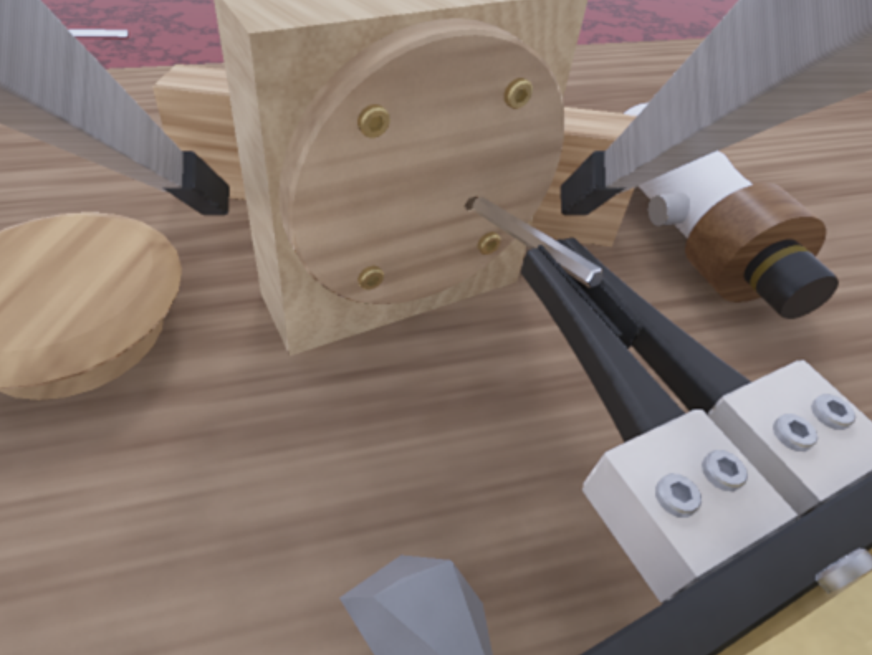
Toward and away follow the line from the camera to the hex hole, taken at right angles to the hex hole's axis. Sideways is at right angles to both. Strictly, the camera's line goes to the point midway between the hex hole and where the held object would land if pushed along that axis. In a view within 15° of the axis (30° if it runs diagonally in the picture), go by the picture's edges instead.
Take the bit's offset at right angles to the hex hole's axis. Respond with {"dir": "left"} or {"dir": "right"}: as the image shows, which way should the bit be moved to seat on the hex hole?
{"dir": "left"}
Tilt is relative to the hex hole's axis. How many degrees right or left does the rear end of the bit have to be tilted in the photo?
8° left.
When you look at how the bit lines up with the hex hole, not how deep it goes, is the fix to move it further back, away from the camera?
Yes
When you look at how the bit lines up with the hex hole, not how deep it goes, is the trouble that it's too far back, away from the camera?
No
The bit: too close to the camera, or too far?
Too close
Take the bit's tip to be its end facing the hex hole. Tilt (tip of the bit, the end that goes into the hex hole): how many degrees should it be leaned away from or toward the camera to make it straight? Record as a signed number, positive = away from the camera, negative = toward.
-12°
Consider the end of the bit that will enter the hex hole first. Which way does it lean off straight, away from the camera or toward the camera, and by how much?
Away from the camera, 12°
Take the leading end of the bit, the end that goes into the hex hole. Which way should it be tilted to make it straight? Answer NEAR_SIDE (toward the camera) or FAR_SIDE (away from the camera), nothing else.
NEAR_SIDE
